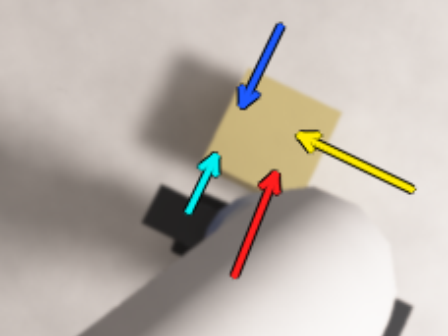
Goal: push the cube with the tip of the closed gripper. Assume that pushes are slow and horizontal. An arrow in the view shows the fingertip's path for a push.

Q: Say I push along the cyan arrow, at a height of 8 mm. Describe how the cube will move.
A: It slides, and turns clockwise by about 10° (seen from above).
